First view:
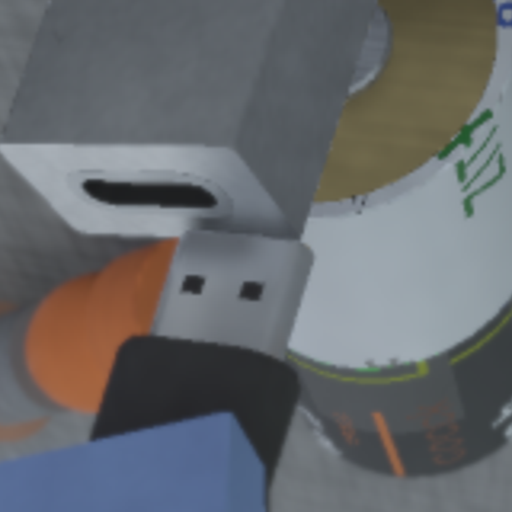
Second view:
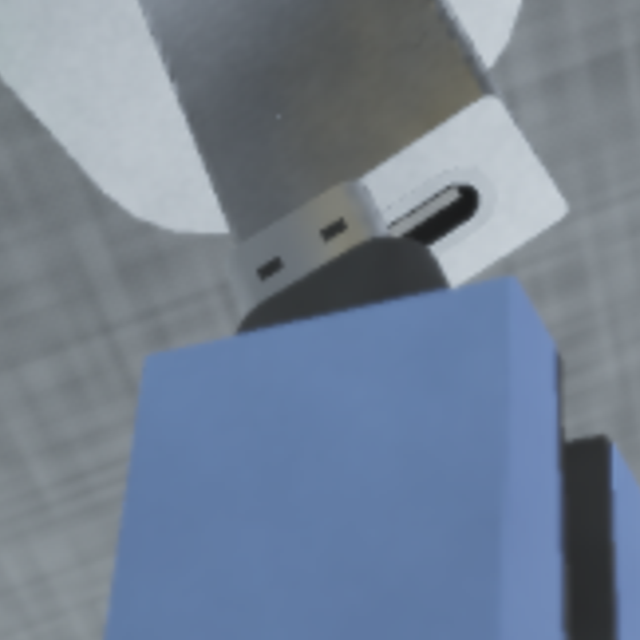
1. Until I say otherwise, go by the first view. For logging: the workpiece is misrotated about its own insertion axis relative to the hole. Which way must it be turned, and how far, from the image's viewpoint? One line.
counterclockwise 4 degrees

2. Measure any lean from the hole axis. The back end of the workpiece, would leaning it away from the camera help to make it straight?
No

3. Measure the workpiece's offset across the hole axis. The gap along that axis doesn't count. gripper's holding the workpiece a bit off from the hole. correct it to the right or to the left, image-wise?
to the left

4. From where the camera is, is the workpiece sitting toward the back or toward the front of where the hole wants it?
back
